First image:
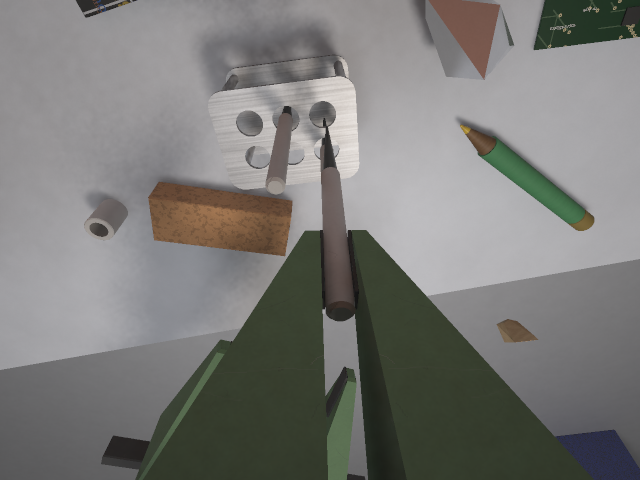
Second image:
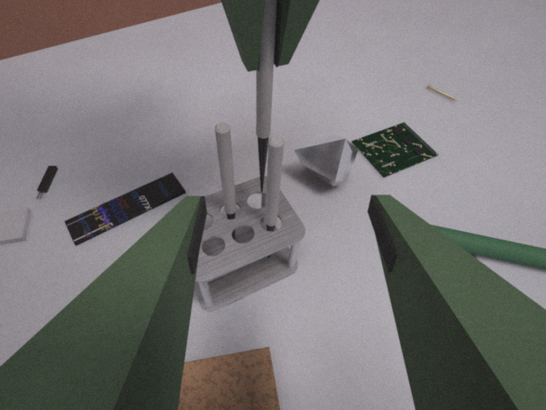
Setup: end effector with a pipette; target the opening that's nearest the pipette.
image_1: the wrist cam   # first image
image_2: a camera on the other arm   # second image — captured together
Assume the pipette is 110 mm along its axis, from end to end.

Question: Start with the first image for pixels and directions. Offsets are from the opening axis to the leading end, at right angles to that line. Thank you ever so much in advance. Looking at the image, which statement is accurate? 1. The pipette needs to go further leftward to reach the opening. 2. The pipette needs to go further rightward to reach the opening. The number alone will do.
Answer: 1
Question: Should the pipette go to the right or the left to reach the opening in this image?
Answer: The left
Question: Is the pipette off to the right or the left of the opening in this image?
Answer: The right
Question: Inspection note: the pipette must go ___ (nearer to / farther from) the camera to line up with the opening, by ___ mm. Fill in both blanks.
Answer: Nearer to, 2 mm
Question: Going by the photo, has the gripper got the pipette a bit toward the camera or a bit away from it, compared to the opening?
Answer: A bit away from the camera, 2 mm.
